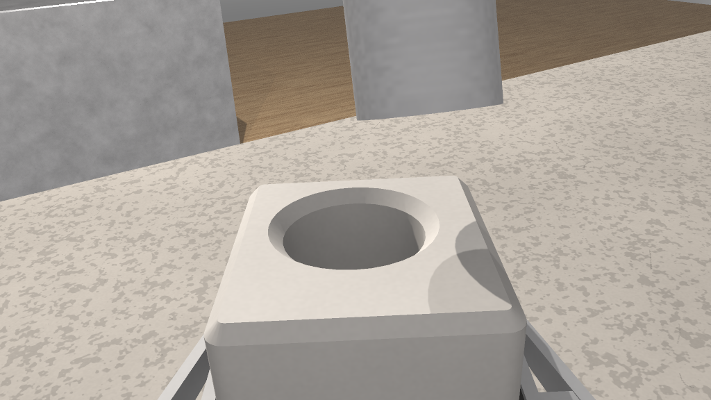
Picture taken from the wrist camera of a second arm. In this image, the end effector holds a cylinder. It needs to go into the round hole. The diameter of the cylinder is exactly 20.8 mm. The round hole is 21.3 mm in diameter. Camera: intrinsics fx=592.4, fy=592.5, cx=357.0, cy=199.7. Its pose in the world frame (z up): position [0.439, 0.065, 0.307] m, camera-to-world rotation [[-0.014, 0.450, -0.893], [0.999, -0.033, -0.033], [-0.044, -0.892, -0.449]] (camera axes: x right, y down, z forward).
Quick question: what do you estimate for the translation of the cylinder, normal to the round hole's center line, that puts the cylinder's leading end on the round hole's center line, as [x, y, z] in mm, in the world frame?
[4.4, -11.4, 0.1]

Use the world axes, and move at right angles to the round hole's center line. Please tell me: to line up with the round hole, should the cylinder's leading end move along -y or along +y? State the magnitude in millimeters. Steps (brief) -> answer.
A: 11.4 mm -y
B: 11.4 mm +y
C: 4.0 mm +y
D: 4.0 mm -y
Move right ≈ -11.3 mm, along [0.03, 1.00, 0.00]
Move to the far side ≈ -4.7 mm, along [-1.00, 0.03, -0.01]
y: -11.3 × 1.0 + -4.7 × 0.03 = -11.4 mm
=> A

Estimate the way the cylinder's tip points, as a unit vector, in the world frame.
[0.30, 0.08, -0.95]

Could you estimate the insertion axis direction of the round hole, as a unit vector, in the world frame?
[0.01, 0.00, -1.00]

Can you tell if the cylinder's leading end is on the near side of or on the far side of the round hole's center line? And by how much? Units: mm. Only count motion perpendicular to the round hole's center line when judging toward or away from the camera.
4.7 mm to the far side

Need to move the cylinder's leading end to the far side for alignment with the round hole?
no

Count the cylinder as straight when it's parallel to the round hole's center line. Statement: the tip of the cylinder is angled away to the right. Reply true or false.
true

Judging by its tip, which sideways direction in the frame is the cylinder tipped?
Right

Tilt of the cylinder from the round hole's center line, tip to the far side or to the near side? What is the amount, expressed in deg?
16 deg to the near side

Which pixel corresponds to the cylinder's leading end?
[428, 111]

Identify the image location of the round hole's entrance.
[353, 223]

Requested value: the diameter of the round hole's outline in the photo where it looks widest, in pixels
144

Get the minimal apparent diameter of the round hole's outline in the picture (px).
68

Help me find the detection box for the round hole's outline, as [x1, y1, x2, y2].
[281, 192, 425, 261]

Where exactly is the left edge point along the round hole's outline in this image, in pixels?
[282, 224]

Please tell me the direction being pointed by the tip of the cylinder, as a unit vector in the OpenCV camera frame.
[0.12, 0.98, 0.16]

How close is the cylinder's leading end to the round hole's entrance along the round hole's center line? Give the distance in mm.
15.4 mm

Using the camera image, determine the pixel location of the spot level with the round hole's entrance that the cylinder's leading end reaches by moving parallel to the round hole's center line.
[428, 207]
